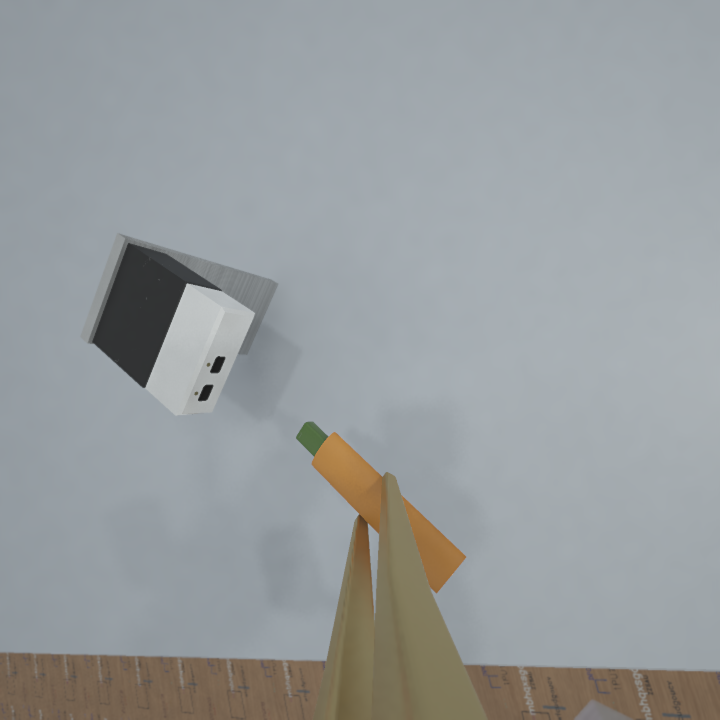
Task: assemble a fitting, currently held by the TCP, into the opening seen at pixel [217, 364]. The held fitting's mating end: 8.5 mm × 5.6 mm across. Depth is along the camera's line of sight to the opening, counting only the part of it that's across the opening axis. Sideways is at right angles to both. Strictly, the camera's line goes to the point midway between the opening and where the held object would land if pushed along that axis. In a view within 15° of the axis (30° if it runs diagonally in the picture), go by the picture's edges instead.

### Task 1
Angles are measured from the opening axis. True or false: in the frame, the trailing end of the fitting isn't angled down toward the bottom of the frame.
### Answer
False

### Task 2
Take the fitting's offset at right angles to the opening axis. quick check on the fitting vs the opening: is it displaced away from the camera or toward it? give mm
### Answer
toward the camera, 13.5 mm
